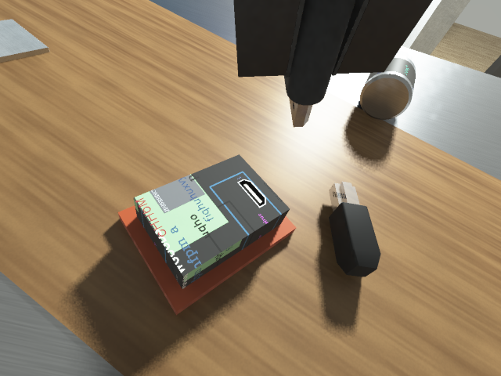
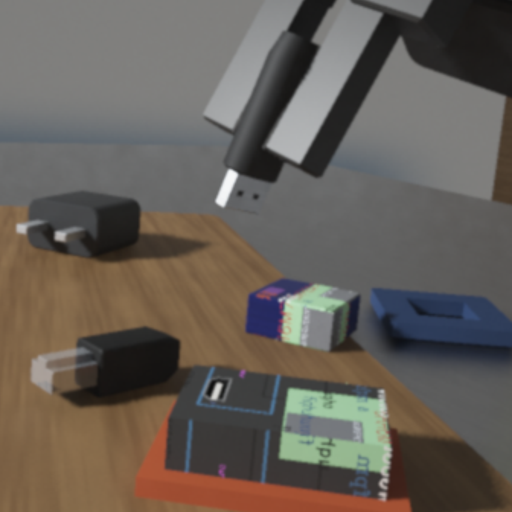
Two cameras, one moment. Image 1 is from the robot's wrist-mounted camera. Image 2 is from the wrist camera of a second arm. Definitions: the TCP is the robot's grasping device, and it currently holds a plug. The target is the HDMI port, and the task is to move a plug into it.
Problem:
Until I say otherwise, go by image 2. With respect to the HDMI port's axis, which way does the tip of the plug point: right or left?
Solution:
left

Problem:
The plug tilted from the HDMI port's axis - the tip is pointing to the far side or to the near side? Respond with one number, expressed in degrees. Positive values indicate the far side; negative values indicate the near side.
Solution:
0.5

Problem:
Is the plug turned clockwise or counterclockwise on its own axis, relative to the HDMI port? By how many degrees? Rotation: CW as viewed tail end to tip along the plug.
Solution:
clockwise, 35.5°

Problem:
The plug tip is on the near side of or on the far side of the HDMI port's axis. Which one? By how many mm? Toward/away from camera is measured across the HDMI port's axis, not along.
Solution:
far side, 4.3 mm

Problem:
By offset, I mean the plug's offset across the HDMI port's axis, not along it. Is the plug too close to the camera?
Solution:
No.
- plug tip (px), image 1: [298, 108]
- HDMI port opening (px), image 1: [253, 192]
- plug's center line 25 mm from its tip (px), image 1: [317, 20]
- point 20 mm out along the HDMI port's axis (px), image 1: [265, 159]
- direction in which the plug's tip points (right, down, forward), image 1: [0.00, 0.45, 0.89]
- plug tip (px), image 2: [235, 207]
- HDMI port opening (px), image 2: [216, 388]
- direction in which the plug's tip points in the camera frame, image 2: [-0.38, 0.91, 0.18]
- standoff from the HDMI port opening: 45.5 mm
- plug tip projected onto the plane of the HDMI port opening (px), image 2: [220, 382]
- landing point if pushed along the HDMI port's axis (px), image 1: [259, 199]

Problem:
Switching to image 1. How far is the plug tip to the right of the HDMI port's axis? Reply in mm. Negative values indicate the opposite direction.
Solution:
3.5

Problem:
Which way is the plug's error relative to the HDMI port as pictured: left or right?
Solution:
Right
